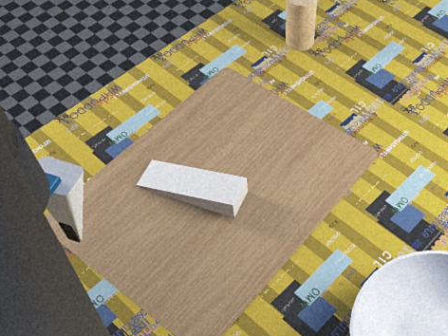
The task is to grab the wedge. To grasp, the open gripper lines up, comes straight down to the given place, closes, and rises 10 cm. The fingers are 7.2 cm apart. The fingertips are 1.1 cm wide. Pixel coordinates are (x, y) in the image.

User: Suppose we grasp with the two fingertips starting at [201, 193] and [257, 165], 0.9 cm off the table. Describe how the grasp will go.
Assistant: A finger hits the wedge on the way in.
